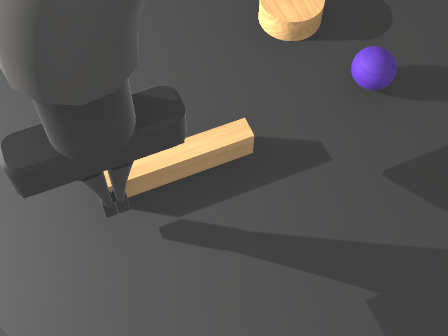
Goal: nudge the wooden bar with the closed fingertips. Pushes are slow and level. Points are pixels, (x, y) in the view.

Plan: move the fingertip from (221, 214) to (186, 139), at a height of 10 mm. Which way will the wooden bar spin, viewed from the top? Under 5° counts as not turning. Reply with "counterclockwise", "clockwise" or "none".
counterclockwise
